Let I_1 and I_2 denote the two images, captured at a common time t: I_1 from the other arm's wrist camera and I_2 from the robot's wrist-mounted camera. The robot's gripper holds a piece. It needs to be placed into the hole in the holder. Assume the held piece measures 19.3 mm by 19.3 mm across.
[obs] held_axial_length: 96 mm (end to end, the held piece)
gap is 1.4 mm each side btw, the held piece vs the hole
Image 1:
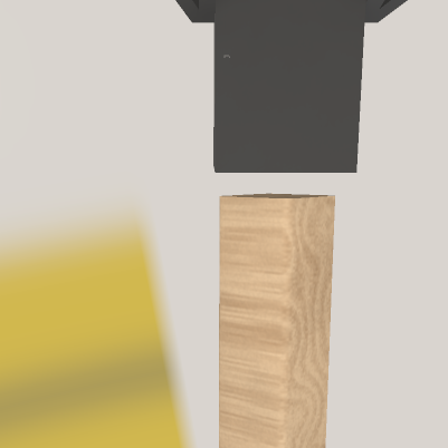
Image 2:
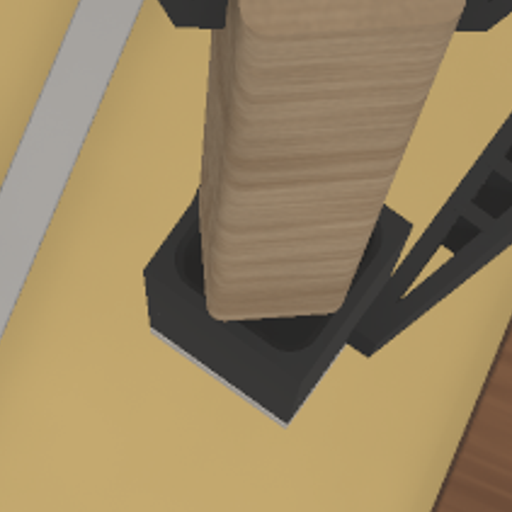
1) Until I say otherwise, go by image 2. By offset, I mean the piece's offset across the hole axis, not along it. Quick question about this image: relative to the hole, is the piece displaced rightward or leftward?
It's displaced leftward.
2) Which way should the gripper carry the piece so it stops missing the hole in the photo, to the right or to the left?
It should carry it to the right.
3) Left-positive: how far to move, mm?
-1 mm
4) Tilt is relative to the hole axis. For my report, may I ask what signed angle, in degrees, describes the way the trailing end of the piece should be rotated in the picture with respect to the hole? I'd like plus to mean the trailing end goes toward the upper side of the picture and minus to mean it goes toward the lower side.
-1.8°
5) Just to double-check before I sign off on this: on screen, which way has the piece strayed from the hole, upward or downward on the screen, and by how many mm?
Downward, 2 mm
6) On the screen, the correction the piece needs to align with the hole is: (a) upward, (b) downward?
(a) upward
